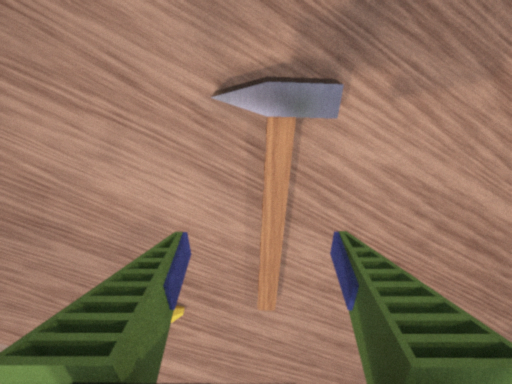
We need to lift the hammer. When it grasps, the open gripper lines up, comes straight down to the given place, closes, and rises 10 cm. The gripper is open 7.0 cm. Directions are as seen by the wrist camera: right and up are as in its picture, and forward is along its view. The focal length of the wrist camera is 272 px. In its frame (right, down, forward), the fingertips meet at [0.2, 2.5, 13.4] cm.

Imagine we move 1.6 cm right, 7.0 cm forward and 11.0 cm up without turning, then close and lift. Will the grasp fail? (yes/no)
yes

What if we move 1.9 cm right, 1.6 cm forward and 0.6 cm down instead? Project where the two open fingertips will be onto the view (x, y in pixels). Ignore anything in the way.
[231, 248] and [358, 247]

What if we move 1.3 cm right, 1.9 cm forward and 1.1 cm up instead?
[220, 217] and [345, 217]
